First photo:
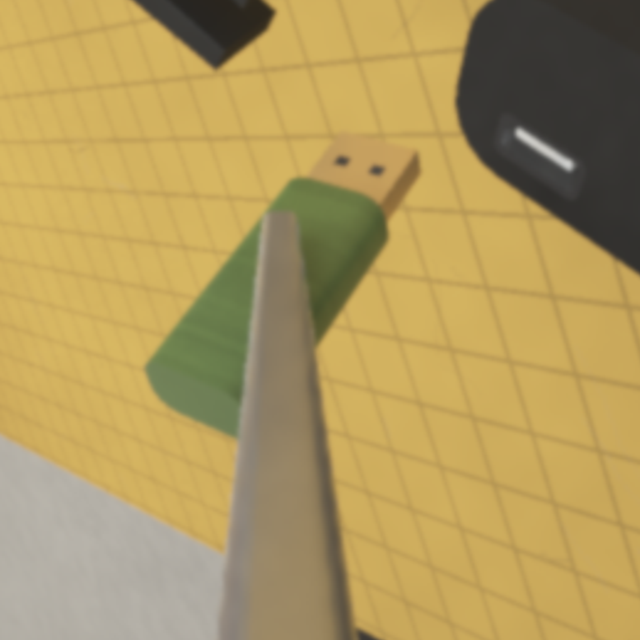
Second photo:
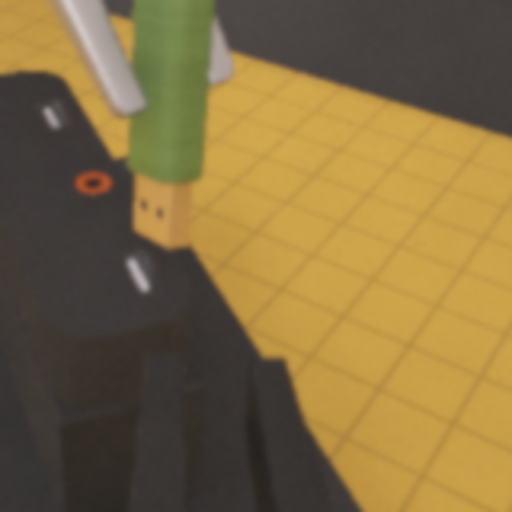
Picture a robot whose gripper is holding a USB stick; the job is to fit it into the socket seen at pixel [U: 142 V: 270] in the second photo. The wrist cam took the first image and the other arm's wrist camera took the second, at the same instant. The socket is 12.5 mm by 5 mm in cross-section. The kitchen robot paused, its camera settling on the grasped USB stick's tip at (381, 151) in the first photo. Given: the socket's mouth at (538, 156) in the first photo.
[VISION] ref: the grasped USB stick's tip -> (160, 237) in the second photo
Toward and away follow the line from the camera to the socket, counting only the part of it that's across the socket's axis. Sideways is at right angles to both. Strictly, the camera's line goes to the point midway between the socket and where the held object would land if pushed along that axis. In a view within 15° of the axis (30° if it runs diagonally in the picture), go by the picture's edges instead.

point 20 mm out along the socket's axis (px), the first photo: (444, 215)
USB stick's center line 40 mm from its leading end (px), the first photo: (222, 369)
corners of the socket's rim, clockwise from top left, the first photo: (507, 119), (579, 166), (570, 193), (500, 146)
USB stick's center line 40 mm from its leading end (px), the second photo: (173, 13)
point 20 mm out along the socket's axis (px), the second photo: (142, 190)
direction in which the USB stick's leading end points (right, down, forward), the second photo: [-0.04, 0.95, 0.31]
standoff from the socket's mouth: 18.5 mm
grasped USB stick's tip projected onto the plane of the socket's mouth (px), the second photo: (159, 313)
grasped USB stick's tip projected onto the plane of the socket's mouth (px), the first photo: (468, 102)

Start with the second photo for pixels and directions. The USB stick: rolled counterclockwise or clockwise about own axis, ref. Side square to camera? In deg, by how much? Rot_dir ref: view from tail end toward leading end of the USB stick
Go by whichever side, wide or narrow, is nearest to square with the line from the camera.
counterclockwise, 33.6°

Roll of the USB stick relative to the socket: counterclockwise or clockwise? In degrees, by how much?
counterclockwise, 11.2°

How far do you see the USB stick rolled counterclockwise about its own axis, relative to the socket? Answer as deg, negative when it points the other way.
11.2

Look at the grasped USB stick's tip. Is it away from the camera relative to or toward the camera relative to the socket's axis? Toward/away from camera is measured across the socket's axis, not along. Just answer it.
toward

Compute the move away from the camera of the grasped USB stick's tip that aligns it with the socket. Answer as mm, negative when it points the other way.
12.8

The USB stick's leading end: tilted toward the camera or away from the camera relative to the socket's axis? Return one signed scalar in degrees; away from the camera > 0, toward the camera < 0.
-19.3

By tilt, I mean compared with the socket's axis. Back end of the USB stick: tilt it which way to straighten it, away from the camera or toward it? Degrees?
Toward the camera, 19.3°

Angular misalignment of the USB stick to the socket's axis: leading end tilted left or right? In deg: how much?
left, 2.0°

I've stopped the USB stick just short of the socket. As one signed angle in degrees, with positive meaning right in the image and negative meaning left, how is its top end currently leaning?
2.0°
